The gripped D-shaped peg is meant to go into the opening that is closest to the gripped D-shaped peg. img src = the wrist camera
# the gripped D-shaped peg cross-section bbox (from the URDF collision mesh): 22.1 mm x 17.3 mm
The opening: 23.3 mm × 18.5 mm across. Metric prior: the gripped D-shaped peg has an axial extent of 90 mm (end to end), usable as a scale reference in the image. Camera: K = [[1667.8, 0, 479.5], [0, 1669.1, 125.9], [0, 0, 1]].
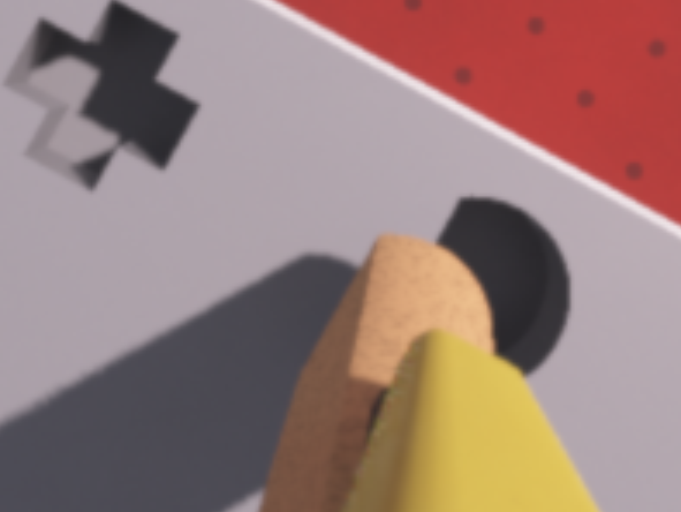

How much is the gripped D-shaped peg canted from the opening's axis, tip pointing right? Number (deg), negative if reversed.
5.6
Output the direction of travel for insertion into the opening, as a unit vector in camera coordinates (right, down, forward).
[-0.11, -0.04, 0.99]
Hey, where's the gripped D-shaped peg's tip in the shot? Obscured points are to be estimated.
(389, 331)
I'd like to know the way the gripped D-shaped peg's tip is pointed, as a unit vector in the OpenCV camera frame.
[-0.01, -0.16, 0.99]
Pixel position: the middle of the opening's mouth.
(472, 295)
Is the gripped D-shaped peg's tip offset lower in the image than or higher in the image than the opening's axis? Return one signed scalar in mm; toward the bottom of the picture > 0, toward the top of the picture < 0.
2.1
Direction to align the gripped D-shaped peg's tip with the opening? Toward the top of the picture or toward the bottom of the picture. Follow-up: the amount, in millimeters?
2.1 mm up
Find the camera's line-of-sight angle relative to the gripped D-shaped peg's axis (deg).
16.3
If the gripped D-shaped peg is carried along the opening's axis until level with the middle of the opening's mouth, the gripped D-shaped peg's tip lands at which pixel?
(384, 315)
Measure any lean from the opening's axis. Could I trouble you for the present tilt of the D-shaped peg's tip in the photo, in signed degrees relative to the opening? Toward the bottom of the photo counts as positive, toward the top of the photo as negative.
-6.8°
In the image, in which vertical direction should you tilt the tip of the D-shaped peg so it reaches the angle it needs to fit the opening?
Down
